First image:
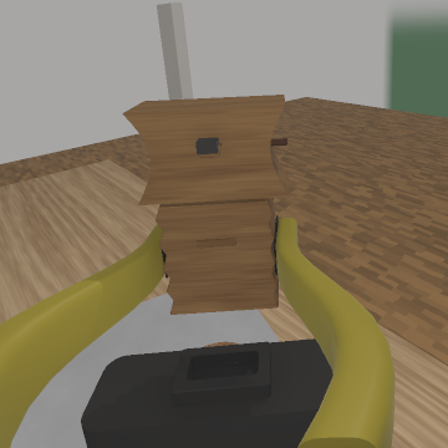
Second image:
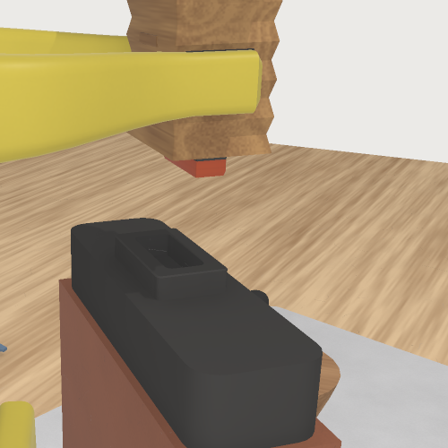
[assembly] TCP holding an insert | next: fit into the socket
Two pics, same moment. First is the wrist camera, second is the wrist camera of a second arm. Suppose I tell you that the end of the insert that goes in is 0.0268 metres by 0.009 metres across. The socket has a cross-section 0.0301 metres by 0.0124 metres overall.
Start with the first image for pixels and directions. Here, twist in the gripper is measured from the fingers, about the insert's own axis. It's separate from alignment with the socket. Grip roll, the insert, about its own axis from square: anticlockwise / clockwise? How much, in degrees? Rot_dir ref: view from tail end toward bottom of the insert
Anticlockwise, 3 degrees
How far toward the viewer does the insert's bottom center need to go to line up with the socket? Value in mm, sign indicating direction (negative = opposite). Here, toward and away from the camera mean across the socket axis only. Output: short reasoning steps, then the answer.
The first image: bottom at (230, 301), socket at (223, 365)
The second image: bottom at (192, 166), socket at (167, 250)
Let g be the gap along the axis, d the offset away from the first image's camera, and s the offset to the right in the first image
s ≈ 5.8 mm
In the first image it looks 22.5 mm out along the axis: 0.7 g + 0.71 d - 0.01 s = 22.5
In the second image it looks 6.7 mm across the axis (right is positive): 0.84 d + 0.55 s = 6.7
Solving: g = 28.0 mm, d = 4.2 mm
Final answer: +4.2
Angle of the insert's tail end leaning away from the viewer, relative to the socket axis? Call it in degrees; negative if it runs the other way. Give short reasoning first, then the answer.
Bottom at (230, 301)
50 mm back along its center line: (219, 194)
If it were straight, that would be at (219, 194)
The difference has a component of 0.0 px away from the viewer
At about 1.04 px/mm, that's 0.0 / 1.04 = 0.0 mm
Its tail end leans asin(0.0 / 50) = 0° that way
Final answer: 0
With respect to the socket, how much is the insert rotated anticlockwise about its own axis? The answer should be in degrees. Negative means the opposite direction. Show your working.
Across its bottom, its midline runs from (200, 303) to (260, 300)
Matched to the socket, that would run from (200, 304) to (260, 299)
So it's rolled about 2° clockwise
Final answer: -2
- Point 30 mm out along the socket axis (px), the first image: (216, 307)
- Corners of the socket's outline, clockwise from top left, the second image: (132, 237), (168, 233), (206, 264), (167, 269)
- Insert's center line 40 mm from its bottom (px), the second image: (197, 27)
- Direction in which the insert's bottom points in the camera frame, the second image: [0.02, 0.94, 0.33]
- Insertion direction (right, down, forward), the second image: [0.02, 0.94, 0.33]
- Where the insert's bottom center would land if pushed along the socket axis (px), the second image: (189, 253)
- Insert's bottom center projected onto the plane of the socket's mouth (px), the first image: (236, 354)
